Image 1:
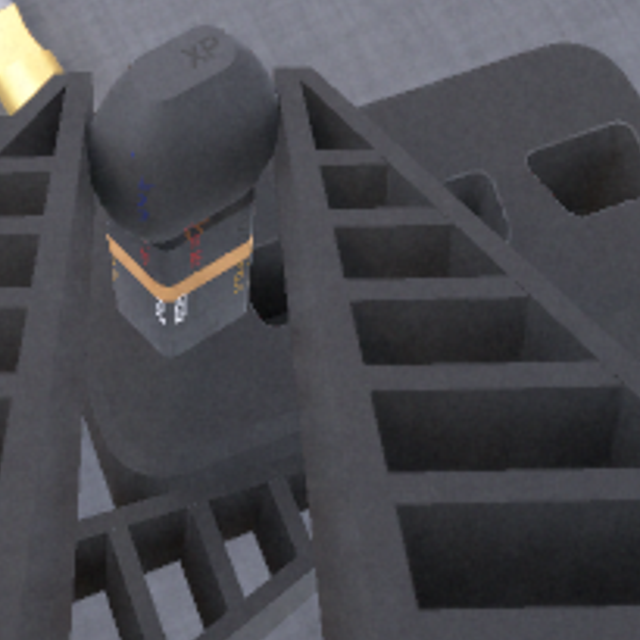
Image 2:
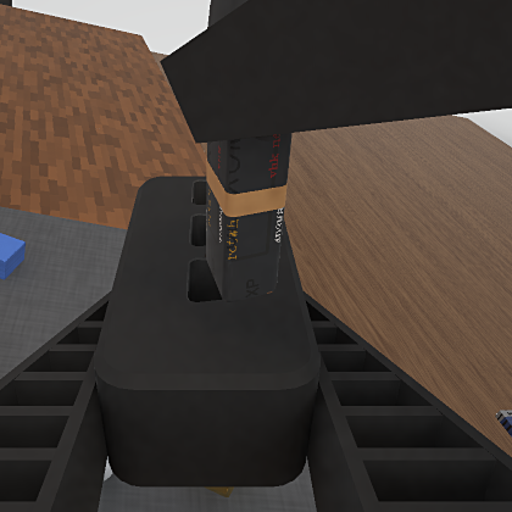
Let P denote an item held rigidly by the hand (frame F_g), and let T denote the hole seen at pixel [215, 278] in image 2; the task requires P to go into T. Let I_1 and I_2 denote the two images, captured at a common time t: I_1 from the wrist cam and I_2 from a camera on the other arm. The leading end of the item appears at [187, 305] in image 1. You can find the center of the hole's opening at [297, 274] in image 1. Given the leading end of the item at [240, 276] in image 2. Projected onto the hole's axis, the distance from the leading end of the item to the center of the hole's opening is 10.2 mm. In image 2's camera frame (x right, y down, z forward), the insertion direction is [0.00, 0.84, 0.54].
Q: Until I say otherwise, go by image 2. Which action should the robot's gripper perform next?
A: Twist the item 12° clockwise, as seen from its back end. Move the item 4 mm left and 15 mm away from the camera. Then slide it straight in.
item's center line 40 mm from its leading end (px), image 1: [183, 96]
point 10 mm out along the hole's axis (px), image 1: [302, 232]
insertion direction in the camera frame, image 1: [0.02, 0.60, 0.80]
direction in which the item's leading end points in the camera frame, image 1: [0.02, 0.59, 0.81]
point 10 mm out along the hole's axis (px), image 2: [215, 231]
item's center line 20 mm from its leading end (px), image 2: [247, 151]
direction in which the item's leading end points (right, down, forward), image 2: [-0.01, 0.84, 0.54]
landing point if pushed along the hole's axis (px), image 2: [238, 328]
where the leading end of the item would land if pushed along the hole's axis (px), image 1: [188, 345]
